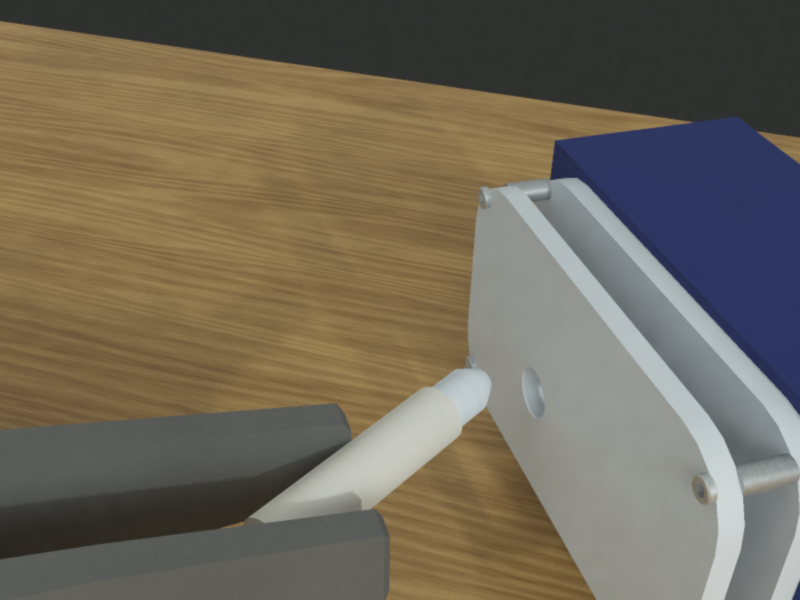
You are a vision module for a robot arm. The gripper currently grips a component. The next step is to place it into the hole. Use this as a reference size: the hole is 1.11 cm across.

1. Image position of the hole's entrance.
(533, 392)

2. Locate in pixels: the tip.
(480, 380)

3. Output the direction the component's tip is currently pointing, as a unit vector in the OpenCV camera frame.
[0.65, -0.42, 0.63]

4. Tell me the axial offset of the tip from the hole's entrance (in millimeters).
10.9 mm

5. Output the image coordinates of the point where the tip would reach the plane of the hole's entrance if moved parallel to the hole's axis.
(527, 371)

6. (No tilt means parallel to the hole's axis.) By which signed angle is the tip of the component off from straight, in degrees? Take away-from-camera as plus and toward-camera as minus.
+25°

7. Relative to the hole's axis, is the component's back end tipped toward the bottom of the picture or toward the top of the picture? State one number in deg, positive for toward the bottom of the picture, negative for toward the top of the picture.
+21

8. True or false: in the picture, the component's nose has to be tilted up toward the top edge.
False
